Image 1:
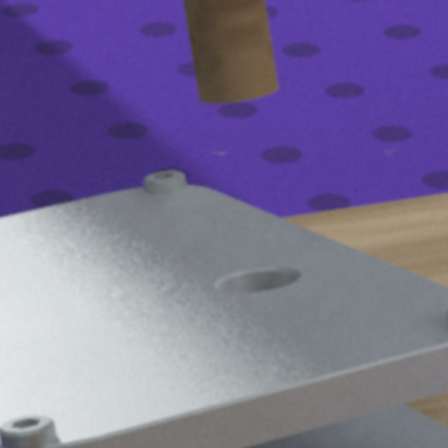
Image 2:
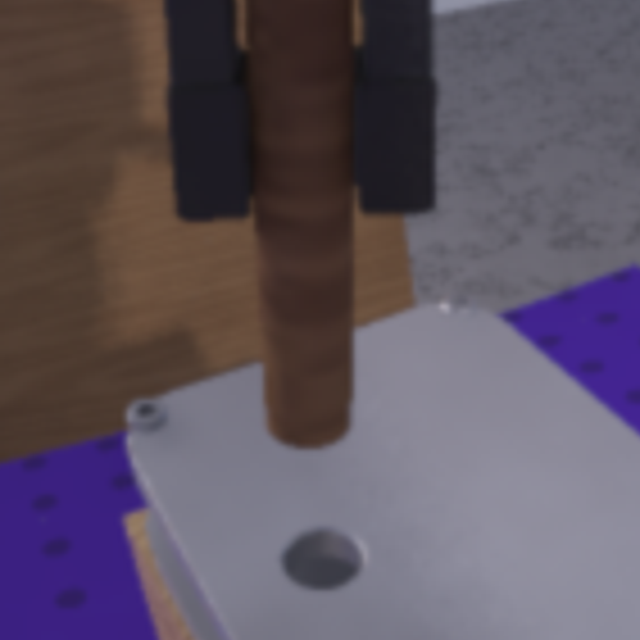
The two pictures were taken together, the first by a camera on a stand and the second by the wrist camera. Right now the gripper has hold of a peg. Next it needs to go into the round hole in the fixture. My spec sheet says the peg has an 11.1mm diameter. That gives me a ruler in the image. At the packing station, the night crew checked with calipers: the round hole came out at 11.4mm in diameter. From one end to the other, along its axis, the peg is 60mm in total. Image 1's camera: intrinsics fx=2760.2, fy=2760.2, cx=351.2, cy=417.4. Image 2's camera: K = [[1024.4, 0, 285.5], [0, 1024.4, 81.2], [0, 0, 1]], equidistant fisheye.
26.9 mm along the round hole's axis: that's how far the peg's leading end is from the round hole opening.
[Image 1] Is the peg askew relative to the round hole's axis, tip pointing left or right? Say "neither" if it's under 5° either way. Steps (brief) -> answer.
Tip at (239, 93)
10 mm back along its center line: (227, 22)
If it were straight, that would be at (229, 22)
The difference has a component of 2.3 px left
At about 7.32 px/mm, that's 2.3 / 7.32 = 0.3 mm
Its rear end leans asin(0.3 / 10) = 2° that way, so its tip points right
Answer: neither
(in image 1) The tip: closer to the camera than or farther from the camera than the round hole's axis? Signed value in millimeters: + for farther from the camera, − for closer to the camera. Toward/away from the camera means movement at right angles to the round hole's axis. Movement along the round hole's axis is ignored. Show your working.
Image 1: tip at (239, 93), round hole at (257, 279)
Image 2: tip at (308, 419), round hole at (323, 557)
Let g be the gap along the axis, d the offset away from image 1's camera, and s the offset to the right in image 1
s ≈ 0.8 mm
In image 1 it looks 25.7 mm out along the axis: 0.96 g + 0.27 d = 25.7
In image 2 it looks 18.0 mm out along the axis: 0.65 g - 0.76 d - 0.02 s = 18.0
Solving: g = 27.0 mm, d = -0.7 mm
Answer: -0.7
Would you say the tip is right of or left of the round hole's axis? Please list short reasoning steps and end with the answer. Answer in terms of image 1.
Tip at (239, 93), round hole at (257, 279)
Gap along the axis ≈ 26.9 mm
Pushed straight in, it lands at (263, 280)
Its miss has a component of 5.5 px right
Scale that way ≈ 7.09 px/mm
Offset = 5.5 / 7.09 = 0.8 mm
Answer: right
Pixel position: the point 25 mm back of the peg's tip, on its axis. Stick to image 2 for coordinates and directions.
(305, 259)
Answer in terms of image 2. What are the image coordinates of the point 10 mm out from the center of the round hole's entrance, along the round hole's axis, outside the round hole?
(320, 512)
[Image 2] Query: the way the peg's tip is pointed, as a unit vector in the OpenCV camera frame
[0.03, 0.91, 0.41]
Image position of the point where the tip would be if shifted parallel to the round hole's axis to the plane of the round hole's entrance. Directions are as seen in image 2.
(317, 554)
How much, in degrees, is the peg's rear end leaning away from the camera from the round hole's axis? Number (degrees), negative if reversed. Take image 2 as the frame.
-1
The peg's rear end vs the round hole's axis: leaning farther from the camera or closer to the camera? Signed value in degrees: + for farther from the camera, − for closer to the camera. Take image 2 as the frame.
-1
